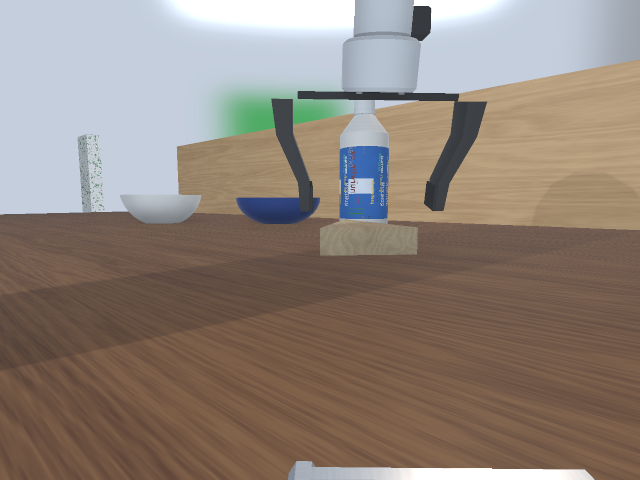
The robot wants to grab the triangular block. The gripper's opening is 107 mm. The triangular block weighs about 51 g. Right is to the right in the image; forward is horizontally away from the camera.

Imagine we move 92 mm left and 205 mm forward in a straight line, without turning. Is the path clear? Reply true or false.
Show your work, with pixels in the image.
Path of the gripper's tip: (370, 207) to (289, 204)
Height above the table: 33 mm to 33 mm
After 138 mm, a finger hits the bottle at (360, 203).
Answer: false
